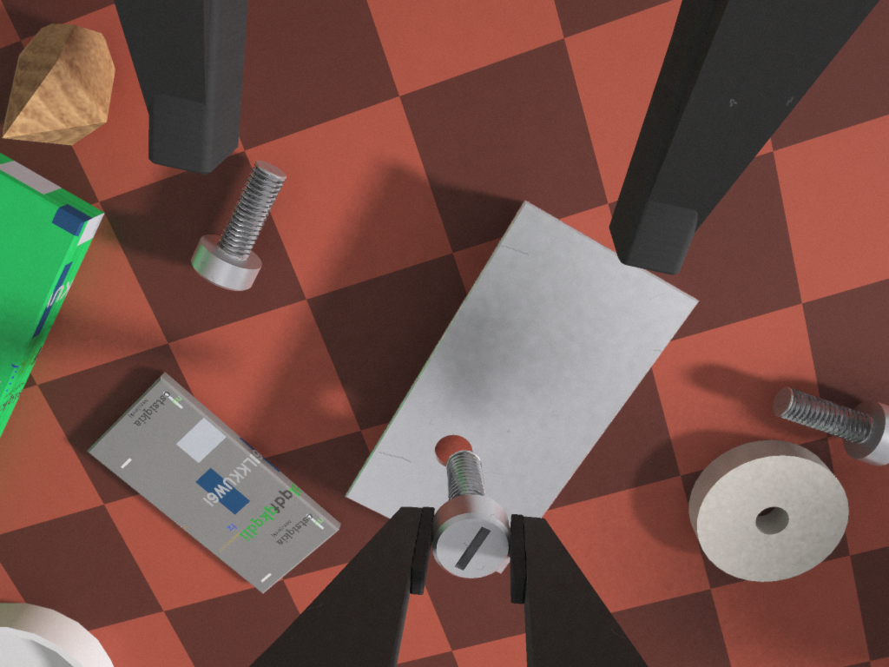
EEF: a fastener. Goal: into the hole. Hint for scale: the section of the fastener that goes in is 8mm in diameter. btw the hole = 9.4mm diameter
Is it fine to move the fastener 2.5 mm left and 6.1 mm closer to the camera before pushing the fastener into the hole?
Not yet. That move goes the wrong way. Tilt the fastener's back end 4° left, pivoting on its tip. Shift the fastener 2.5 mm left and 6.1 mm farther from the camera. Then slide it straight in.

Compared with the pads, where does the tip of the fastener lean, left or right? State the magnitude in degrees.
left, 6°
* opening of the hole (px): [453, 451]
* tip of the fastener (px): [463, 464]
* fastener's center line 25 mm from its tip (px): [471, 535]
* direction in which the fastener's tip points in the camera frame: [-0.03, -0.37, 0.93]
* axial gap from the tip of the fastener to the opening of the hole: 16.2 mm
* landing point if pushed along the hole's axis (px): [464, 430]
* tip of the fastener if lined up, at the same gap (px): [452, 487]
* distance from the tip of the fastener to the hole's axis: 6.6 mm
